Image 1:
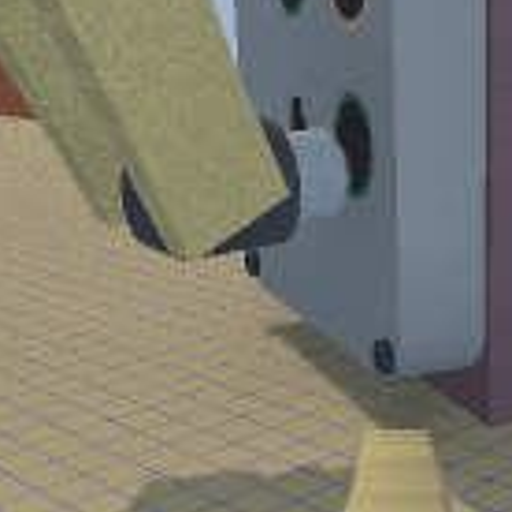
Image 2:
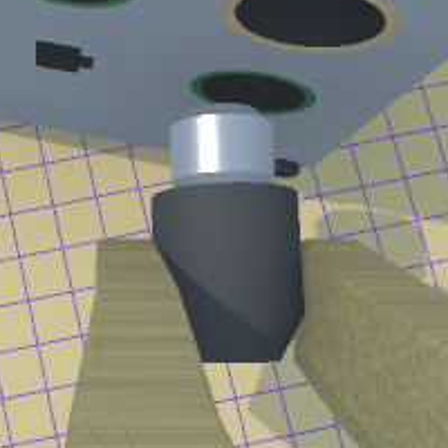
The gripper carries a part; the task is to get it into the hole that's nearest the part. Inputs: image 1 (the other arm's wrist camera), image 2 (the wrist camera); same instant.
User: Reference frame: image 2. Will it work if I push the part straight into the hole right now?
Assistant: No. Tilt the part's tail end 11° left and 2° closer to the camera, pivoting on its tip. Move the part 4.6 mm right and 4.3 mm closer to the camera. Then guide it straight in.
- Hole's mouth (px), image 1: (353, 145)
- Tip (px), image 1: (333, 171)
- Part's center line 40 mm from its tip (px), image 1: (138, 201)
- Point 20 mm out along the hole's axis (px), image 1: (250, 155)
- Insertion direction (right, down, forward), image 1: [0.94, -0.15, 0.31]
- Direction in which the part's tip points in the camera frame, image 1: [0.85, -0.21, 0.48]
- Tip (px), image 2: (219, 113)
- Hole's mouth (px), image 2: (252, 93)
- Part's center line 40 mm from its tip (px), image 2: (230, 360)
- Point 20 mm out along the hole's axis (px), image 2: (233, 214)
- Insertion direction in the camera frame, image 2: [0.19, -0.96, 0.21]
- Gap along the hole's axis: 2.6 mm
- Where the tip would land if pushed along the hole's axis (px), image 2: (222, 98)
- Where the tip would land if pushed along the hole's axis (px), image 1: (346, 169)
